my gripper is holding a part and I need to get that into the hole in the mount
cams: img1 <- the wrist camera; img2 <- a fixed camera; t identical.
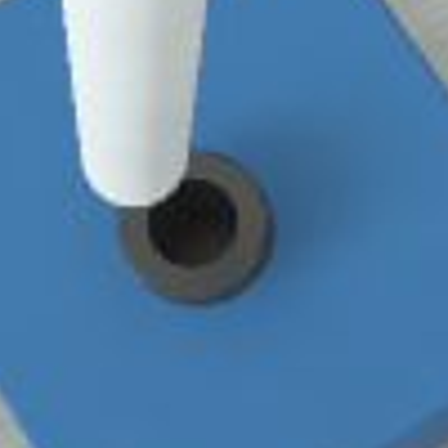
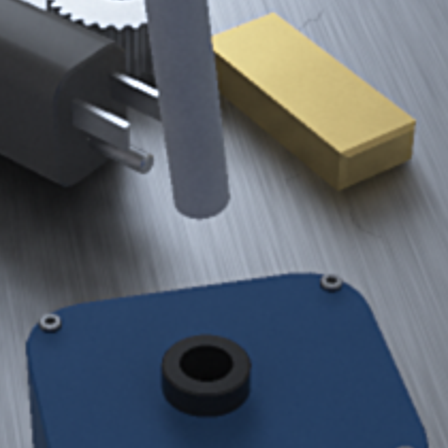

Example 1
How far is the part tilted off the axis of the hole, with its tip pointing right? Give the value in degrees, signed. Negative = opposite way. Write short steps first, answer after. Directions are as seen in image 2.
Tip at (201, 198)
30 mm back along its center line: (183, 60)
If it were straight, that would be at (203, 41)
The difference has a component of 19.6 px left
At about 6.75 px/mm, that's 19.6 / 6.75 = 2.9 mm
Its top leans asin(2.9 / 30) = 6° that way, so its tip points right
Answer: 6
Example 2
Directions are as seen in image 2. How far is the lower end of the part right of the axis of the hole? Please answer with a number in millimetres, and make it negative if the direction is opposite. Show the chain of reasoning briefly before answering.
Tip at (201, 198), hole at (206, 363)
Gap along the axis ≈ 36.4 mm
Pushed straight in, it lands at (199, 362)
Its miss has a component of 6.5 px left
Scale that way ≈ 5.81 px/mm
Offset = 6.5 / 5.81 = 1.1 mm
Answer: -1.1
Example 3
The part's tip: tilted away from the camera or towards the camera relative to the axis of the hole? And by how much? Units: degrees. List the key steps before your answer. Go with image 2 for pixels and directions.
If it were straight, the part would be seen about 51° from end-on
It's seen about 43° from end-on
Its top leans 51 - 43 = 8° towards the camera, so its tip points away from the camera
Answer: 8° away
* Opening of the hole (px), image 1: (192, 222)
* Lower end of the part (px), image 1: (134, 155)
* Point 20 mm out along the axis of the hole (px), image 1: (161, 182)
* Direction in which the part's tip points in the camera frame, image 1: [0.00, 0.38, 0.92]
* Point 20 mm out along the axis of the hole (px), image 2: (207, 276)
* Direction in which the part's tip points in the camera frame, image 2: [0.15, 0.64, 0.75]
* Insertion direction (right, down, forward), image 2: [0.04, 0.75, 0.67]
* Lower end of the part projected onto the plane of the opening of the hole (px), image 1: (194, 233)
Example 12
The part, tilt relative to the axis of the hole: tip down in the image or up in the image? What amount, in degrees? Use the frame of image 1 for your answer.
3° up
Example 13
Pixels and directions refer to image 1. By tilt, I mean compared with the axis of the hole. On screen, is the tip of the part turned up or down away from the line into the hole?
up
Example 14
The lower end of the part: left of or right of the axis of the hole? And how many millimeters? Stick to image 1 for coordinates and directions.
0.2 mm right
